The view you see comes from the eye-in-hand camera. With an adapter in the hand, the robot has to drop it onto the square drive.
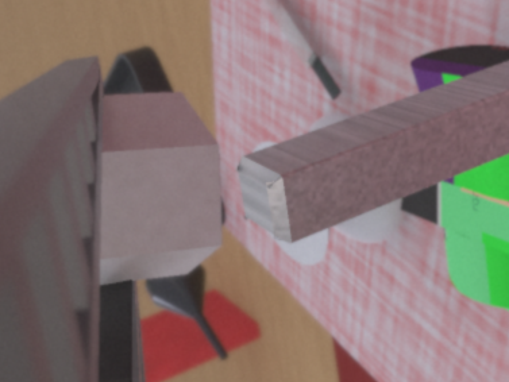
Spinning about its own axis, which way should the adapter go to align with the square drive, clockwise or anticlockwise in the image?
It should go anticlockwise.

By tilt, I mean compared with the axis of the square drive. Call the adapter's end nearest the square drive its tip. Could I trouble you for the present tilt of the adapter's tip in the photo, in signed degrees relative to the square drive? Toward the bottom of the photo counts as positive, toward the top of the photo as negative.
+13.6°

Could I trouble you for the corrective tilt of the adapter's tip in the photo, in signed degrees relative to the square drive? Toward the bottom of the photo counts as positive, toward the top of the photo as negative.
-13.6°

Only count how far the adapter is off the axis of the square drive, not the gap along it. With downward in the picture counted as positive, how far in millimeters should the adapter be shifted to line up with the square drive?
+6.9 mm

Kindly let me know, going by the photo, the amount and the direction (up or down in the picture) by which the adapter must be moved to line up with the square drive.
Down, 6.9 mm

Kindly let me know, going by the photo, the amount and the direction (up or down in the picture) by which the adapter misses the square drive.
Up, 6.9 mm

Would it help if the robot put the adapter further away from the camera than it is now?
Yes

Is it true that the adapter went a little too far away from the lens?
No
